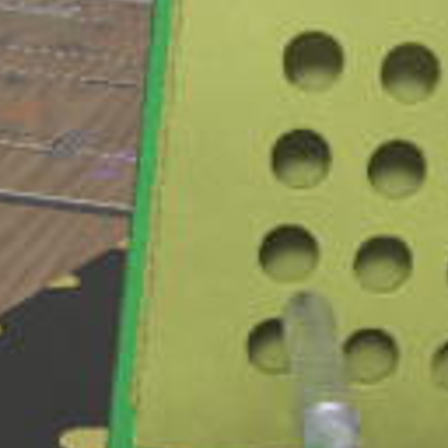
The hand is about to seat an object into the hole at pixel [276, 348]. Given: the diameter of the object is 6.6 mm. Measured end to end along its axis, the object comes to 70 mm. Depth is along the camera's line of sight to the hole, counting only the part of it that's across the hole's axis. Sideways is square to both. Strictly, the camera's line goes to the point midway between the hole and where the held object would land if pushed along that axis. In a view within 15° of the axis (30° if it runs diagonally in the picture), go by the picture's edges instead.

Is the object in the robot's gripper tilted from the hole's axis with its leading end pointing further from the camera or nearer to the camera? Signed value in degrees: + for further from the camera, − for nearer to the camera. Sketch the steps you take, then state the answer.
If it were straight, the object would be seen about 18° from end-on
It's seen about 24° from end-on
Its rear end leans 24 - 18 = 6° further from the camera, so its leading end points nearer to the camera
=> -6

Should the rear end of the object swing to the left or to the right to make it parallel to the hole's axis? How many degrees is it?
Right, 5°

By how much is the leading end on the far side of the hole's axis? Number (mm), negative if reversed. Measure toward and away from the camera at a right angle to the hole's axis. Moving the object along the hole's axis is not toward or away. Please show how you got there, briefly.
Leading end at (306, 312), hole at (276, 348)
Gap along the axis ≈ 2.7 mm
Pushed straight in, it lands at (304, 306)
Its miss has a component of 27.9 px nearer to the camera
Scale that way ≈ 7.5 px/mm
Offset = 27.9 / 7.5 = 3.7 mm
=> -3.7
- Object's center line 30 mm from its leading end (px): (328, 425)
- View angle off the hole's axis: 19°
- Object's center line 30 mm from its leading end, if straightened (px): (342, 391)
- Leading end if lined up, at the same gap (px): (278, 354)
